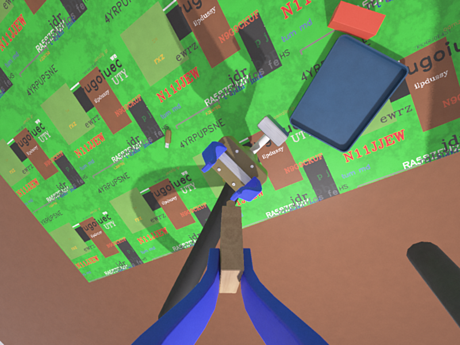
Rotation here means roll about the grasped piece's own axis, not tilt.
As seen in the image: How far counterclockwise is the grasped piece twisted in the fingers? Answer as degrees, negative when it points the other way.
-3

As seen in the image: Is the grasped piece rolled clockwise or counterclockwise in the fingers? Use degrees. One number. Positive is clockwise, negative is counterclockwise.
3
